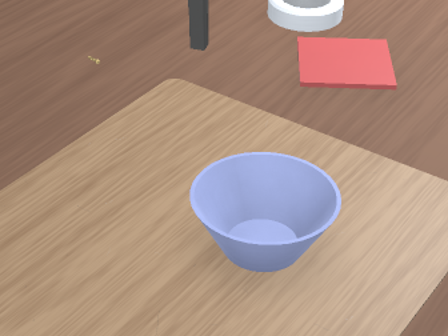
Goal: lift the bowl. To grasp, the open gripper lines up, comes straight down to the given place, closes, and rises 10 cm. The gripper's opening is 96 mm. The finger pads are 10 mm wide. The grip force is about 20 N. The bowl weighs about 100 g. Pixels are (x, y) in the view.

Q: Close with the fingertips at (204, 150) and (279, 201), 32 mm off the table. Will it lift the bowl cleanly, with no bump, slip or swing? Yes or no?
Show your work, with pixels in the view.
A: Way in: clear.
The fingers overlap it by 20 mm from their tips.
Width at the pads: 20 mm
Once gripped, the pads press on it about 25° from head-on.
Weight: about 100 g
Center of mass: (263, 223), 53 mm horizontally from the middle of where it's gripped
That's more twist than the pads can resist.
Answer: No
